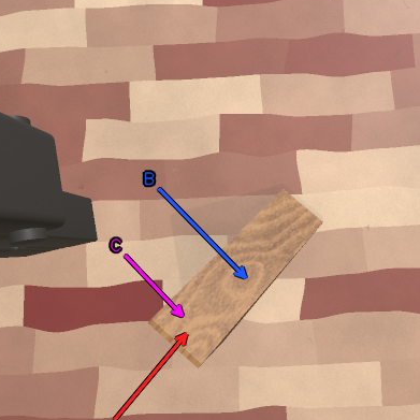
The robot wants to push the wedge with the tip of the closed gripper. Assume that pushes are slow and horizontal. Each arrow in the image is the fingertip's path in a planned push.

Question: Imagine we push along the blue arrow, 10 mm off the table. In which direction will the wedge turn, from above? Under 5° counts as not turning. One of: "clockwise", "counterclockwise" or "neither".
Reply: clockwise
